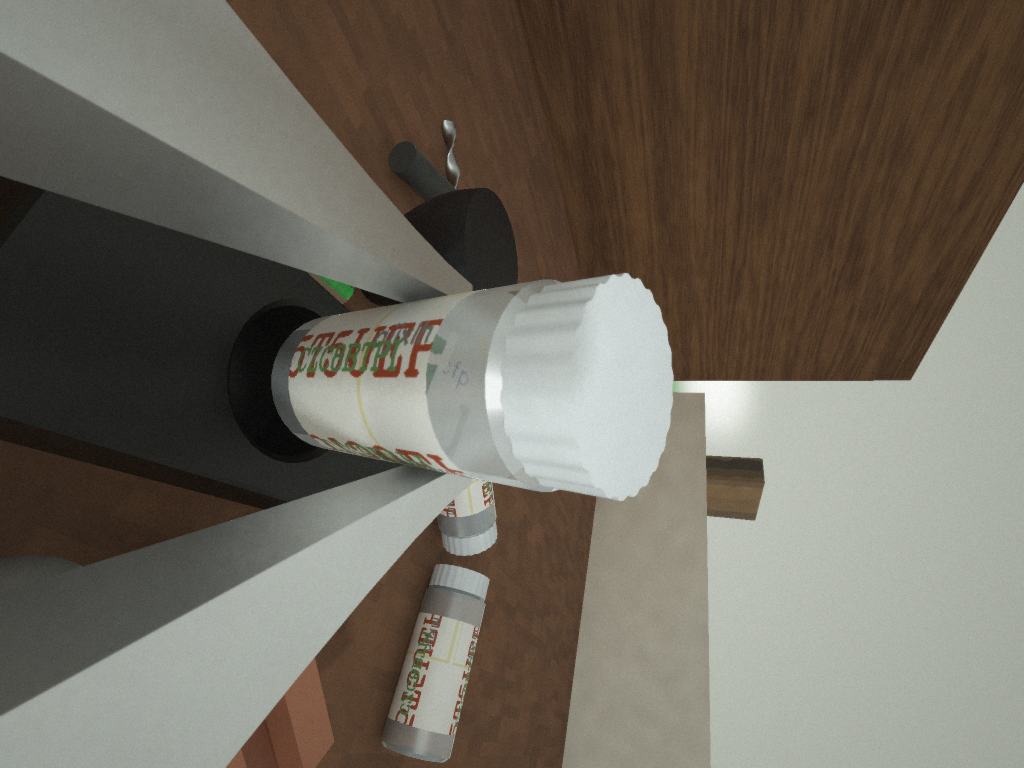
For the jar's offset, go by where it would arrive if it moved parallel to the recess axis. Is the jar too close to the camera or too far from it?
Too close
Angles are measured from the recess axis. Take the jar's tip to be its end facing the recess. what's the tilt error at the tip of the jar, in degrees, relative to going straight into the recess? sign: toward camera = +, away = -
-18.6°
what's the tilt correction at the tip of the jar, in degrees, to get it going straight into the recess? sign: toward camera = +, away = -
+18.6°
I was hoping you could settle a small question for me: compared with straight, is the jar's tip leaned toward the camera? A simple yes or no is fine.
No
